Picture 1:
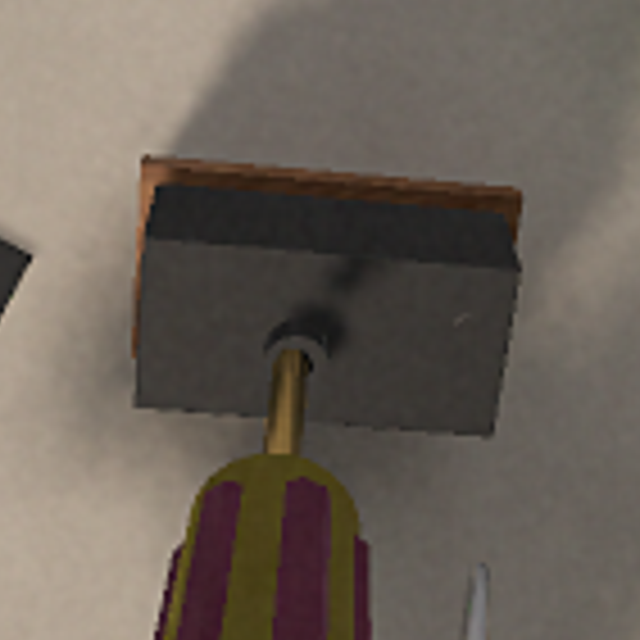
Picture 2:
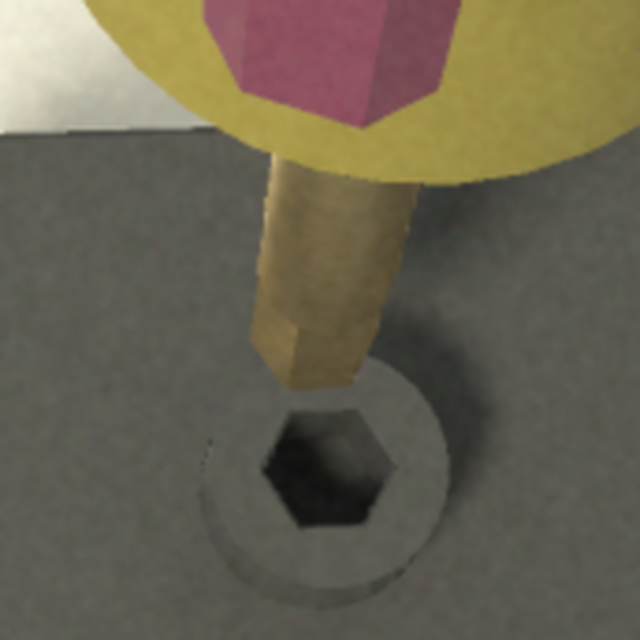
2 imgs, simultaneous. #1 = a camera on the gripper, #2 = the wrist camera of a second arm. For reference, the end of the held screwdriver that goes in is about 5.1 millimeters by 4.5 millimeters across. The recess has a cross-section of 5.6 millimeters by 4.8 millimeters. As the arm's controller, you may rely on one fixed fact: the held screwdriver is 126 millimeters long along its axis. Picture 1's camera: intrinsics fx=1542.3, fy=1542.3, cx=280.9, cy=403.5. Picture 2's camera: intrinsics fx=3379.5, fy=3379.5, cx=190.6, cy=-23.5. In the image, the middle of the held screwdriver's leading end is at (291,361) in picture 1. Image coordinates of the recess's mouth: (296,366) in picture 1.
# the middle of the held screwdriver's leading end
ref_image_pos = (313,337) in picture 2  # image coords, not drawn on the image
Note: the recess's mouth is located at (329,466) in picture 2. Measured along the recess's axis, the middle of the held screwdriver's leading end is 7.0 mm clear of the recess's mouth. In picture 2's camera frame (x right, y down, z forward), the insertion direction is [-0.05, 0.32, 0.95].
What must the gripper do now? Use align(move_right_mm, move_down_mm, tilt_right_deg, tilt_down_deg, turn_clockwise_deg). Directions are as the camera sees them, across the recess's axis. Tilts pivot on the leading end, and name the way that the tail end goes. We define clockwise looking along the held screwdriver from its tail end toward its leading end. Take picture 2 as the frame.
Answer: align(1.2, 4.0, 2, 3, 2)
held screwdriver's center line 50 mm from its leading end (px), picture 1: (275,523)
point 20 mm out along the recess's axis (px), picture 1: (295,427)
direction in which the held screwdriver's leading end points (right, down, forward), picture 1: [0.04, -0.41, 0.91]
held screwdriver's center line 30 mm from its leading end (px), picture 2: (361,90)
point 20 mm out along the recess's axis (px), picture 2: (379,368)
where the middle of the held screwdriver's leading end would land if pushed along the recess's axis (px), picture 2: (299,373)
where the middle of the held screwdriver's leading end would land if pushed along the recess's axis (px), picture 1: (291,341)
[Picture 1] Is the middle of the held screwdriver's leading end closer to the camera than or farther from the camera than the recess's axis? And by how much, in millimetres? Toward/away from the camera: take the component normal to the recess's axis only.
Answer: closer, 4.1 mm
